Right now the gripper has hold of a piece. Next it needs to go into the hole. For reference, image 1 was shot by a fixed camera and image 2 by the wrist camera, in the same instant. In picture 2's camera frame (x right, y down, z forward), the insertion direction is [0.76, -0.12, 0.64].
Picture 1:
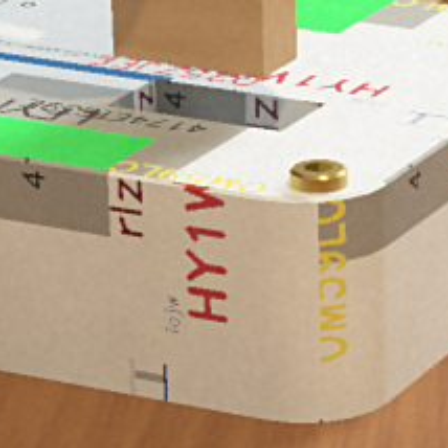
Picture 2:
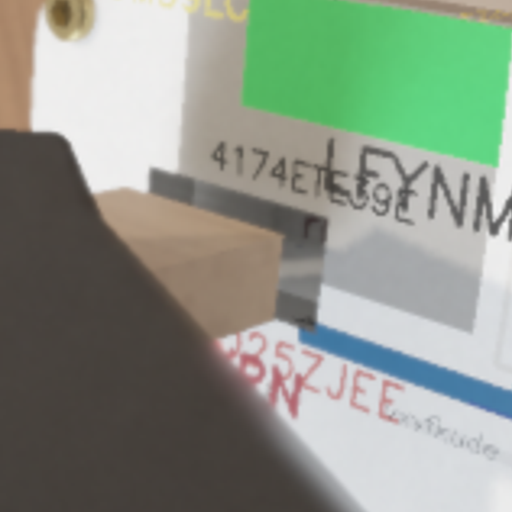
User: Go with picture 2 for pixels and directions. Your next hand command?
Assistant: It's lined up and straight, so guide it straight in.

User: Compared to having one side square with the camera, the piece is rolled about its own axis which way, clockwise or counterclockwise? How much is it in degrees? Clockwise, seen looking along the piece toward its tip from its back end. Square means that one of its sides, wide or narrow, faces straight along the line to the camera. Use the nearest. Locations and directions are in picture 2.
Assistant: Clockwise, 26 deg
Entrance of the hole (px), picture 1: [216, 104]
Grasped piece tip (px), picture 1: [205, 58]
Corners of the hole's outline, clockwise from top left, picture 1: [105, 105], [155, 78], [326, 103], [281, 131]
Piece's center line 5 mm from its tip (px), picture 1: [203, 10]
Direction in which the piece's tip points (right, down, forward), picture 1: [-0.01, 0.91, 0.42]
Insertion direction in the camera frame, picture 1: [-0.01, 0.91, 0.41]
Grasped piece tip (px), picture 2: [198, 250]
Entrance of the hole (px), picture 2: [229, 246]
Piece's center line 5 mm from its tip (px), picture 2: [157, 261]
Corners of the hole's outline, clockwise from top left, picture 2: [148, 165], [329, 217], [315, 334], [140, 270]
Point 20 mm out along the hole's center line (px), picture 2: [62, 290]
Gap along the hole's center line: 5.1 mm
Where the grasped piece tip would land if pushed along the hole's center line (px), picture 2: [236, 240]
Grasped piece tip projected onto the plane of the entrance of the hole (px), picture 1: [206, 105]
